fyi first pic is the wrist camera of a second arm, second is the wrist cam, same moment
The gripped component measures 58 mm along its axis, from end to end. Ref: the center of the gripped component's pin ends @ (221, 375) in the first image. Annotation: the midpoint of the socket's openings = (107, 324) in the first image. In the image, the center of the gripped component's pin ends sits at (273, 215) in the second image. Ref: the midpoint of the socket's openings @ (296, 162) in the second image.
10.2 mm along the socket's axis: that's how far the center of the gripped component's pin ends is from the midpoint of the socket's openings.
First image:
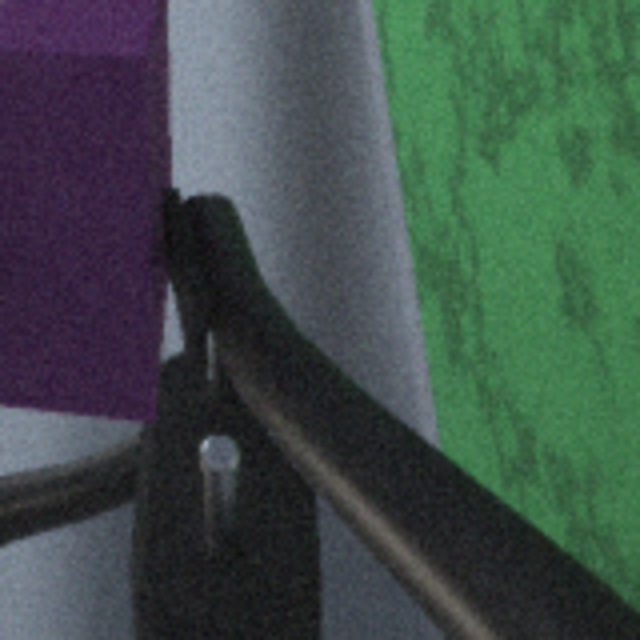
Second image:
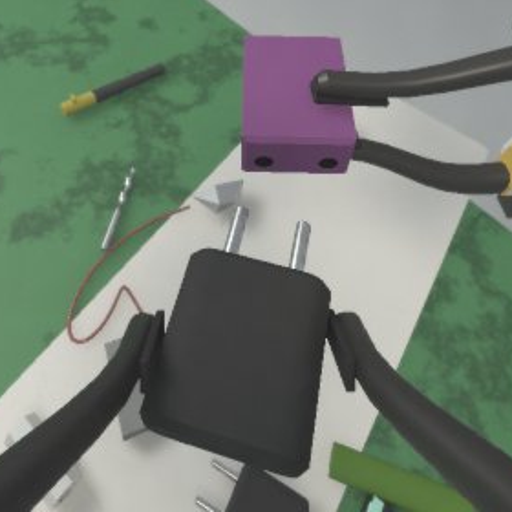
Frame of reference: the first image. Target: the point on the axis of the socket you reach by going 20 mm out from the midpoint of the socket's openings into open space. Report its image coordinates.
(111, 472)
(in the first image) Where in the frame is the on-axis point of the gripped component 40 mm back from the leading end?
(229, 586)
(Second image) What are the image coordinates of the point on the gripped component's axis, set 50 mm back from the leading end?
(229, 408)
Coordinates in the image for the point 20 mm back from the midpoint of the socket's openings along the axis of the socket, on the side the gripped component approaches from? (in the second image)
(300, 227)
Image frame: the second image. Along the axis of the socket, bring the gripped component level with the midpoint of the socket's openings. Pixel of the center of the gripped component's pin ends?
(272, 185)
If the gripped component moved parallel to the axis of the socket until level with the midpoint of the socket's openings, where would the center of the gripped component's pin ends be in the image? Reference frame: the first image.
(220, 301)
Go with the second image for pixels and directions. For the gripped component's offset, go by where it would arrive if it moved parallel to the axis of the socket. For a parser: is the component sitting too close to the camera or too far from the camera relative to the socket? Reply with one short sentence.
It is too far from the camera.
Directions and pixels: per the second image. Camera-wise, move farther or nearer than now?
Nearer
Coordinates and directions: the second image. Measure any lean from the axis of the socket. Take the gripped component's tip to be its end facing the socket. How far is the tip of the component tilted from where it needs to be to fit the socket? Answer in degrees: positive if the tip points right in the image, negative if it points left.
+13°
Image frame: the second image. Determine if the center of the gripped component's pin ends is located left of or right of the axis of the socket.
Left
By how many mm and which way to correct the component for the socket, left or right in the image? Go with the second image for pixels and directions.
7.5 mm right
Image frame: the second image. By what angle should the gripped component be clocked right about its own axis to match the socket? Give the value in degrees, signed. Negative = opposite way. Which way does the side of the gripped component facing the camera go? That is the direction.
0
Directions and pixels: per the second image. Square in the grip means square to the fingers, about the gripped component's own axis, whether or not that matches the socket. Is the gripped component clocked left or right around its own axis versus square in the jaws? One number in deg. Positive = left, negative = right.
0
